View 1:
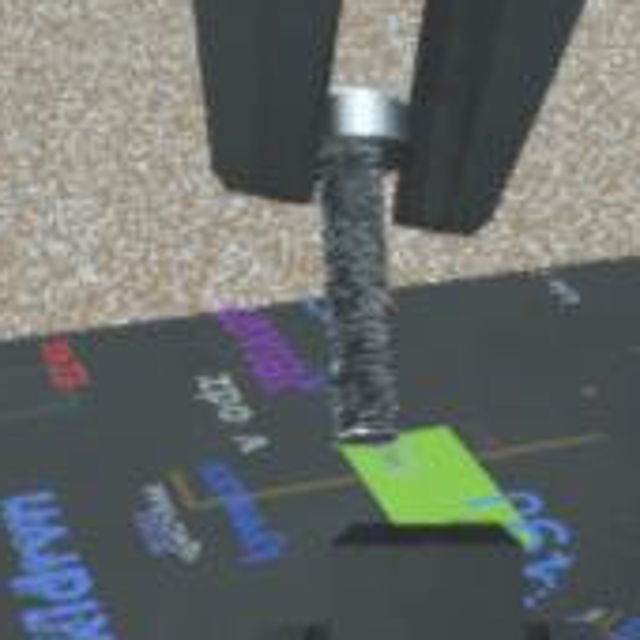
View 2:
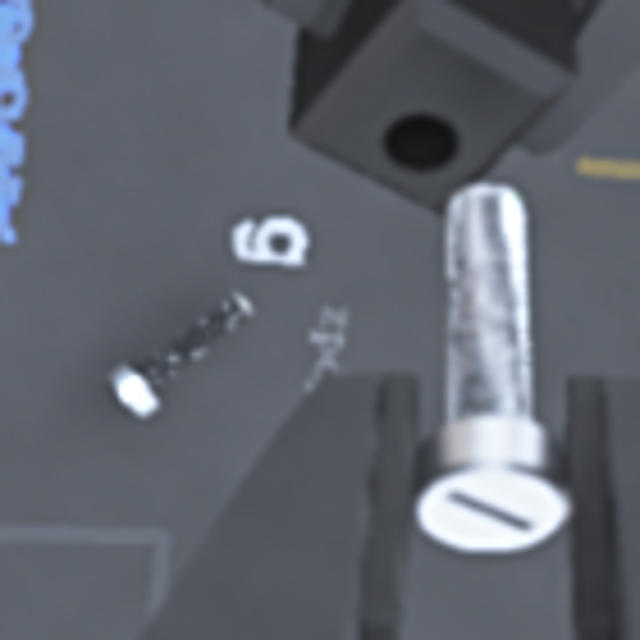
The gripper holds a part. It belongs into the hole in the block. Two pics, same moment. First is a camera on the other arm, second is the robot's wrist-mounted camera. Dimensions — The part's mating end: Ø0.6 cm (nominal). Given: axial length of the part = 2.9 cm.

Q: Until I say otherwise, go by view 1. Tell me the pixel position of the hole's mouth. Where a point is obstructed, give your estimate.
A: (419, 531)
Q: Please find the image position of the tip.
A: (367, 440)
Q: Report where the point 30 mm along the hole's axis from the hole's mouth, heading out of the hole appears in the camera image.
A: (415, 193)
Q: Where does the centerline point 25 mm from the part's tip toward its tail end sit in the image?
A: (348, 159)
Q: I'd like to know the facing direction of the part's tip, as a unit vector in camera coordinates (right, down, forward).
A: [0.07, 1.00, -0.05]
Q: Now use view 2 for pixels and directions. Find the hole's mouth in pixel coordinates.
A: (421, 143)
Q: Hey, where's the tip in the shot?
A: (486, 208)
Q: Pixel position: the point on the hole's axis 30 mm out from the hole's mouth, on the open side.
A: (415, 414)
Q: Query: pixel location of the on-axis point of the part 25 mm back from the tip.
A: (490, 461)
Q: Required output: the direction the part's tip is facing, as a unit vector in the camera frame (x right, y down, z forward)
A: [-0.01, -0.82, 0.58]
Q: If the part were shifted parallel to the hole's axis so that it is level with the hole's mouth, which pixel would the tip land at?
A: (485, 144)
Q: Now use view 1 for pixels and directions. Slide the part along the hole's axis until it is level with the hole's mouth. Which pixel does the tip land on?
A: (368, 529)
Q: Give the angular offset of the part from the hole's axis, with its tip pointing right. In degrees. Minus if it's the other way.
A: 3.1
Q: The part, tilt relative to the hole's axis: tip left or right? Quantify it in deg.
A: right, 3.1°
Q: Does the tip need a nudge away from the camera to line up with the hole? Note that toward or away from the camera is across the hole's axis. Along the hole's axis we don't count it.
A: yes
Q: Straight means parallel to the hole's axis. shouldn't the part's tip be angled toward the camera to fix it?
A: no
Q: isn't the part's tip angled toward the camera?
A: yes
